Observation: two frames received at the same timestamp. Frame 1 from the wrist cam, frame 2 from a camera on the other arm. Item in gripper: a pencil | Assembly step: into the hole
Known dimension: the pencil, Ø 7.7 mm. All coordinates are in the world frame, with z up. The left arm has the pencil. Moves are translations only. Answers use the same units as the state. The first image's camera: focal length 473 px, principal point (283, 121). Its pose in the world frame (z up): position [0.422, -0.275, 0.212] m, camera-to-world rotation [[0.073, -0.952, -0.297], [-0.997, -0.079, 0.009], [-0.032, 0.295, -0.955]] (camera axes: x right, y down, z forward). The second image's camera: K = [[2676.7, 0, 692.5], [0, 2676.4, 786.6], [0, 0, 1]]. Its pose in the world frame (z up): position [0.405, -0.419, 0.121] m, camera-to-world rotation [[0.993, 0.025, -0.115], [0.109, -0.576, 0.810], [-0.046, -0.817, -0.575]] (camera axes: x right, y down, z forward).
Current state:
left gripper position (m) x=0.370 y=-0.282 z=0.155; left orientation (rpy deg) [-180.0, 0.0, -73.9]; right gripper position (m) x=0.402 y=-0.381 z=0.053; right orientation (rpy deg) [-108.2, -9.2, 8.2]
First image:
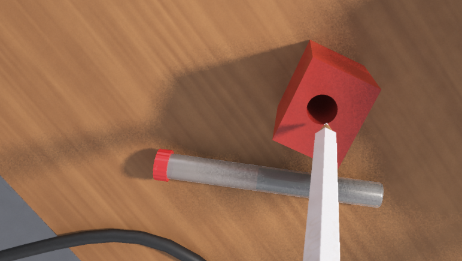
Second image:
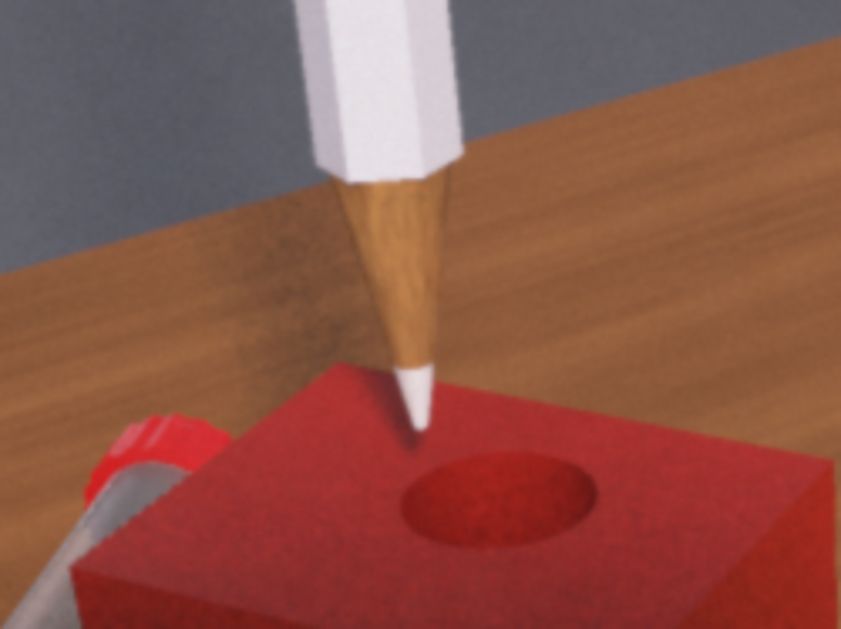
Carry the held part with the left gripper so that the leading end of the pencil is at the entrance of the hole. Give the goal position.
x=0.374 y=-0.280 z=0.150
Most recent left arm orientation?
[-180.0, 0.0, -73.9]
